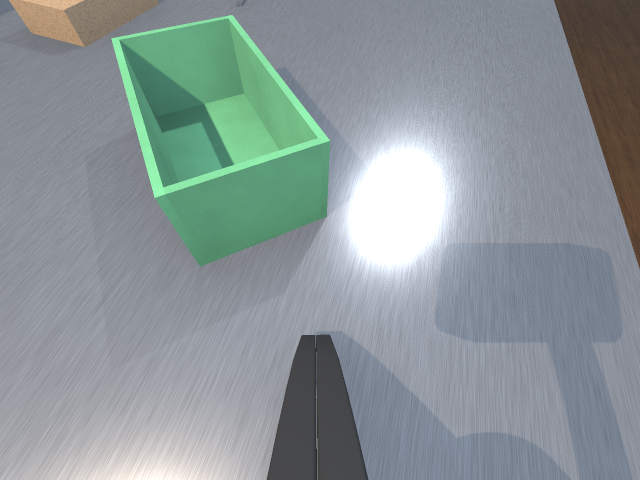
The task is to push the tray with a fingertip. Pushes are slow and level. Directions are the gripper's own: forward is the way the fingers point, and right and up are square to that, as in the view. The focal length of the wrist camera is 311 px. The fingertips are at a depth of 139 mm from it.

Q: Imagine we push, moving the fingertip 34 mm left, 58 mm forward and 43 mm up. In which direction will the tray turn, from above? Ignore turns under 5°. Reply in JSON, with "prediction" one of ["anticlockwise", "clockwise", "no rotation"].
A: {"prediction": "no rotation"}

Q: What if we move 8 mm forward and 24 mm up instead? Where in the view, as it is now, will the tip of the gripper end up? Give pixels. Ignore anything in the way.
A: [315, 283]

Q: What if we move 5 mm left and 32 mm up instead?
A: [304, 276]

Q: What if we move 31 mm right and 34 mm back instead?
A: [404, 402]
